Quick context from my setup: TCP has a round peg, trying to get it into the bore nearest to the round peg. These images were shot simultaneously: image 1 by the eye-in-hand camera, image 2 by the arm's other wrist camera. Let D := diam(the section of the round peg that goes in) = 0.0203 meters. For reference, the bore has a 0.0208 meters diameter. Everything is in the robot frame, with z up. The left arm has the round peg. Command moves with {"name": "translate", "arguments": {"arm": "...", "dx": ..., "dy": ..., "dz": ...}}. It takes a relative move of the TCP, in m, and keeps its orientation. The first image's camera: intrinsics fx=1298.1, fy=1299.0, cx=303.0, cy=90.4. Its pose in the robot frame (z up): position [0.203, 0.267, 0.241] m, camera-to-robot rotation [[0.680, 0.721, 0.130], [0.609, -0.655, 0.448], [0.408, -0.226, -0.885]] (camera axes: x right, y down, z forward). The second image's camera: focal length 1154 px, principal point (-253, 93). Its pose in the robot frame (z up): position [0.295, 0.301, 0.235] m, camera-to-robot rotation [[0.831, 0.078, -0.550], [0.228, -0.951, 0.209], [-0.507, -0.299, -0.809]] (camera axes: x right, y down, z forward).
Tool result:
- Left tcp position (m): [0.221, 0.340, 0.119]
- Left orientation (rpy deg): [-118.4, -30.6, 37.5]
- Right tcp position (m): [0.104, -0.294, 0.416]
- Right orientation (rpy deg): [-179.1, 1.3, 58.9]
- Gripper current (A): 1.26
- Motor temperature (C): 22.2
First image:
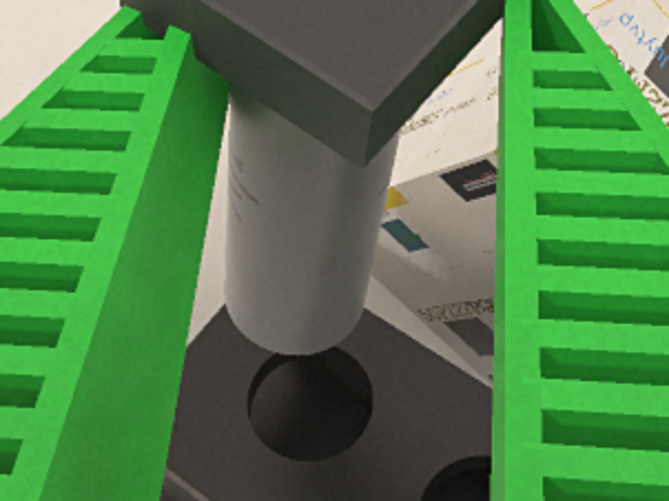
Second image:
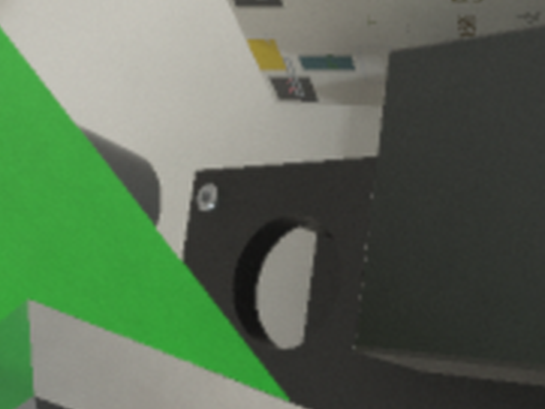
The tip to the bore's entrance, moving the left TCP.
{"name": "translate", "arguments": {"arm": "left", "dx": 0.021, "dy": -0.001, "dz": -0.027}}
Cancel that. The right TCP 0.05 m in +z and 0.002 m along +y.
{"name": "translate", "arguments": {"arm": "right", "dx": 0.000, "dy": 0.002, "dz": 0.050}}
